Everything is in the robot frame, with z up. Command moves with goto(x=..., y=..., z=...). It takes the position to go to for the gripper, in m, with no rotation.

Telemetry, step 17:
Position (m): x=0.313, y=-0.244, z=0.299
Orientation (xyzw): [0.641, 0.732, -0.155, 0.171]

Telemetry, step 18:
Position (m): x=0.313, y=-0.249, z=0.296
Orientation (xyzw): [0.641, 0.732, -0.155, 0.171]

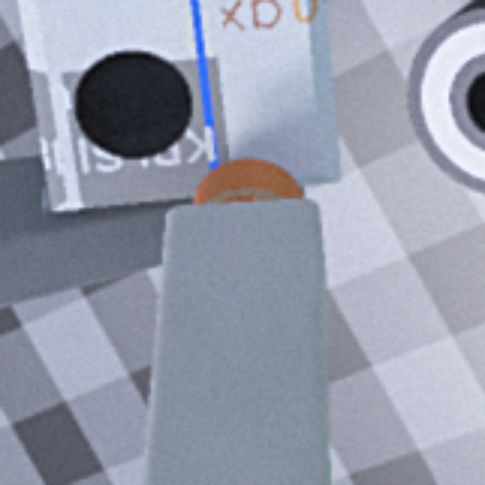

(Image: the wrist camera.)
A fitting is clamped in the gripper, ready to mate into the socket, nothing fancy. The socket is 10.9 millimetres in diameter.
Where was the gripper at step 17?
x=0.313, y=-0.244, z=0.299
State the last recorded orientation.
[0.641, 0.732, -0.155, 0.171]
